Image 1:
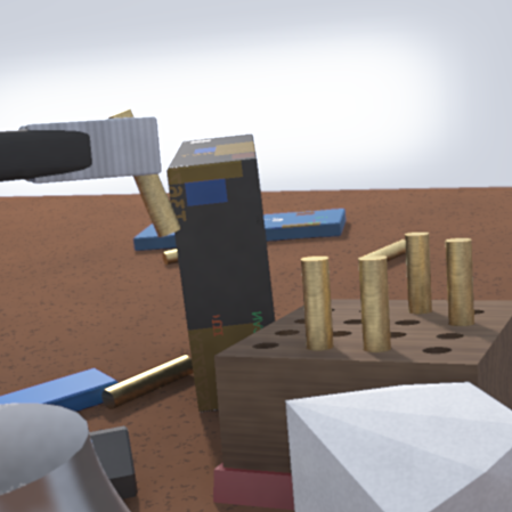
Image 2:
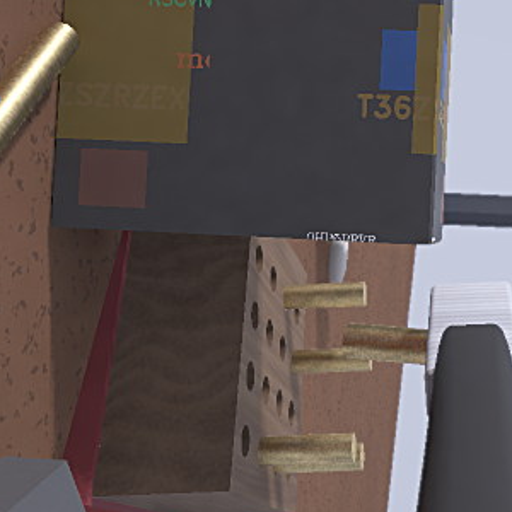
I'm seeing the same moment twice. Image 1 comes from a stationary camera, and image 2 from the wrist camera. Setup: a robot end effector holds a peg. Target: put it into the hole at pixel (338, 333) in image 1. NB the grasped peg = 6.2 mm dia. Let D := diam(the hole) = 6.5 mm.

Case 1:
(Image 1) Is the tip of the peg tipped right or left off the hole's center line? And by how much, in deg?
right, 17°
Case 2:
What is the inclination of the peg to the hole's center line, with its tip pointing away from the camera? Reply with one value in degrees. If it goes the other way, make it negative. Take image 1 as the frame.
5
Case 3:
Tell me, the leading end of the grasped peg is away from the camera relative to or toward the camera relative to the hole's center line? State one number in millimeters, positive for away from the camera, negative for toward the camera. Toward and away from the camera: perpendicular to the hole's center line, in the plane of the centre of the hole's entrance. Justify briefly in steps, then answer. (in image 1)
Image 1: tip at x=169, y=232, hole at x=338, y=333
Image 2: tip at x=349, y=340, hole at x=265, y=390
Let g be the gap along the axis, d the offset away from image 1's camera, and s the offset to the right in image 1
s ≈ -40.0 mm
In image 1 it looks 28.0 mm out along the axis: 0.98 g + 0.22 d + 0.02 s = 28.0
In image 2 it looks -8.2 mm across the axis (down is positive): -0.98 d - 0.2 s = -8.2
Solving: g = 25.7 mm, d = 16.5 mm
Answer: 16.5
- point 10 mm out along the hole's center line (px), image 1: x=336, y=293
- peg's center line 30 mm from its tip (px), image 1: x=122, y=120
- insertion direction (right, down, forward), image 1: [0.07, 0.99, 0.16]
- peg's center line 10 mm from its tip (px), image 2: x=401, y=344
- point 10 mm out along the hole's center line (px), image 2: x=309, y=388
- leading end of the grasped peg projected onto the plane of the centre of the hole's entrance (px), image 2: x=206, y=346
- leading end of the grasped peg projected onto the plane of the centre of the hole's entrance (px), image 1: x=178, y=331
